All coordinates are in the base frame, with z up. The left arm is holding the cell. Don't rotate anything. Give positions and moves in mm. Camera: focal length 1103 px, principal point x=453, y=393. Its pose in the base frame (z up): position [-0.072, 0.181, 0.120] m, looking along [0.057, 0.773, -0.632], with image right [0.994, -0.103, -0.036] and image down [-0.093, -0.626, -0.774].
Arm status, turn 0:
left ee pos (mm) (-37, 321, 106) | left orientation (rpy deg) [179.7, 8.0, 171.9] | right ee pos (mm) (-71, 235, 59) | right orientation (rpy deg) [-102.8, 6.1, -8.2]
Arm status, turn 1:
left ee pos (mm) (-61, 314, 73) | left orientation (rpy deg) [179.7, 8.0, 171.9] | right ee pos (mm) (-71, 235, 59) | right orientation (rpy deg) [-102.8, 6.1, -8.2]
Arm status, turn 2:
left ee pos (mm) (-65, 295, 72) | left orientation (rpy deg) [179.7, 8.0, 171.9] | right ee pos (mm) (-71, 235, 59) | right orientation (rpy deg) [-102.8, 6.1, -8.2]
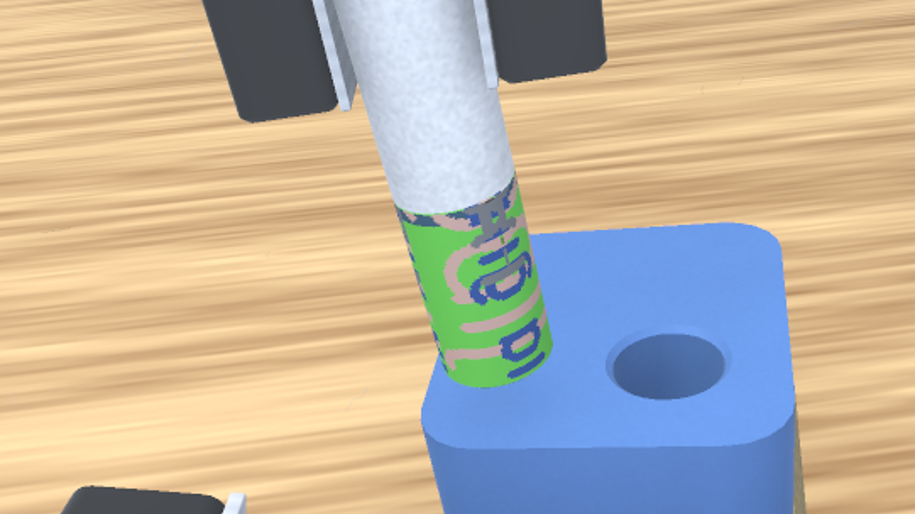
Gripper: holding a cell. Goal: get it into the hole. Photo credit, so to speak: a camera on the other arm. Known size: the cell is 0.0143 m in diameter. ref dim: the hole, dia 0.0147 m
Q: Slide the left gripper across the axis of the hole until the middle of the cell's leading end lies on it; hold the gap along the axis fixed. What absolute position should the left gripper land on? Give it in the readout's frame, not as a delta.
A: (-43, 297, 75)
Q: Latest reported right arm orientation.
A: [-102.8, 6.1, -8.2]
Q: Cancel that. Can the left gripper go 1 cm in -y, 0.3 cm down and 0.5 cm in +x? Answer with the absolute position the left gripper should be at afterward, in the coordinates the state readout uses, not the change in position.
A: (-60, 285, 69)
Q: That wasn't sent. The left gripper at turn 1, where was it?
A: (-61, 314, 73)
